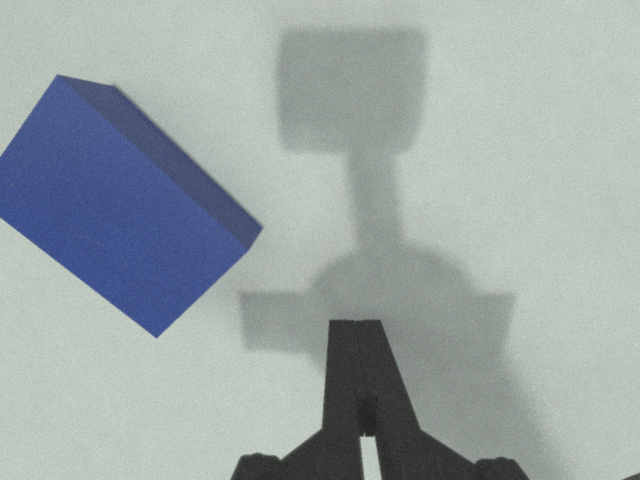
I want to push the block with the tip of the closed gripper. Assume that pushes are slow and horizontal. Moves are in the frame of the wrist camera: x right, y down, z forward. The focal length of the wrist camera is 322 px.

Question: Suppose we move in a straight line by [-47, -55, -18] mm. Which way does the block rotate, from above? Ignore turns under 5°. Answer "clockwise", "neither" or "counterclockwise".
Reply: counterclockwise
